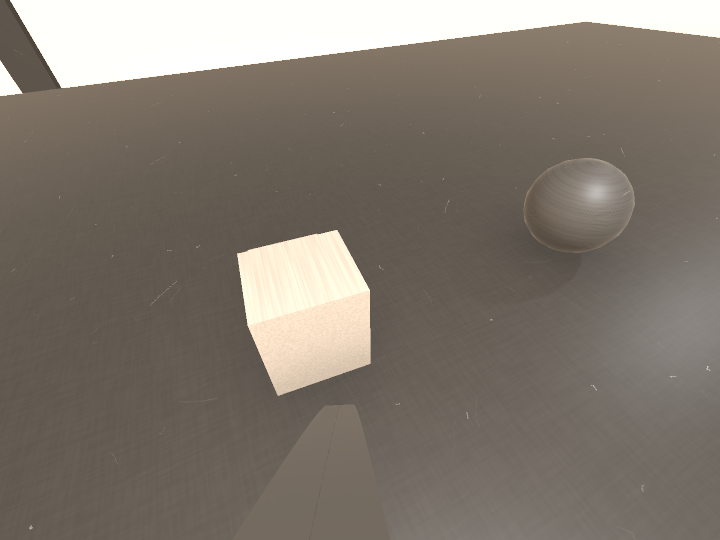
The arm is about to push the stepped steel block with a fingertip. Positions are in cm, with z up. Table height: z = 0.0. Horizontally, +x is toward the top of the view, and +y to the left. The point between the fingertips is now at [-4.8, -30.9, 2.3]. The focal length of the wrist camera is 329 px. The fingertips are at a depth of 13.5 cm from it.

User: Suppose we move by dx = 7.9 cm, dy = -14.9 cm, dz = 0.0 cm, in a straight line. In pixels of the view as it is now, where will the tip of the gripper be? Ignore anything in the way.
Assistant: [605, 274]

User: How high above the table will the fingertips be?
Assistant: 2.3 cm

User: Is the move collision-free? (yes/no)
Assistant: yes
